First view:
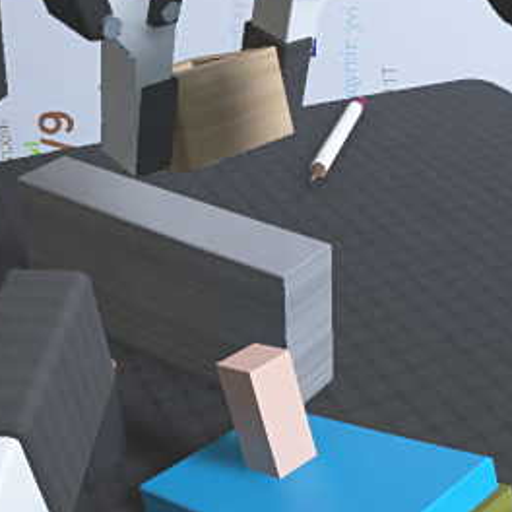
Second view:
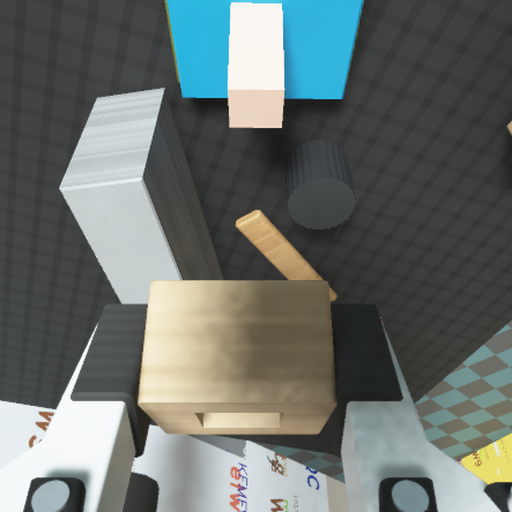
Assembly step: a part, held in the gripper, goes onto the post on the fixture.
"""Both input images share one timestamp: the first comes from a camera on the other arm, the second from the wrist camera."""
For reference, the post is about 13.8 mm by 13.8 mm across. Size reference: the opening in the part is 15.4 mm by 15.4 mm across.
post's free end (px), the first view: (252, 357)
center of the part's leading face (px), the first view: (205, 152)
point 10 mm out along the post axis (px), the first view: (242, 322)
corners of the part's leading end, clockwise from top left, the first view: (117, 171), (215, 135), (296, 132), (194, 172)
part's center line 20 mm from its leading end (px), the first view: (187, 73)
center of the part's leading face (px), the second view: (242, 312)
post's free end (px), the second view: (255, 109)
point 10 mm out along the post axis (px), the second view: (255, 140)
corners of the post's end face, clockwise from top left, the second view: (227, 89), (284, 89), (281, 127), (229, 127)
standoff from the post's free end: 54.3 mm
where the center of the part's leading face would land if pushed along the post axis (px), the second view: (245, 112)
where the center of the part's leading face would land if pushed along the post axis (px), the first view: (257, 352)
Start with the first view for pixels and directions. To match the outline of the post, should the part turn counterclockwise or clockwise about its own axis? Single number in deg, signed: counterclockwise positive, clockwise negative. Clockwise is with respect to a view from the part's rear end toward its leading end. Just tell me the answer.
-1
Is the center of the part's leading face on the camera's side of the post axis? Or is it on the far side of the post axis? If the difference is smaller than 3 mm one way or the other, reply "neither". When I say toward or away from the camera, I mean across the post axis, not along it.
neither
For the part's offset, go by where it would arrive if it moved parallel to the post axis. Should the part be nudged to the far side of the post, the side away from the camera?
No
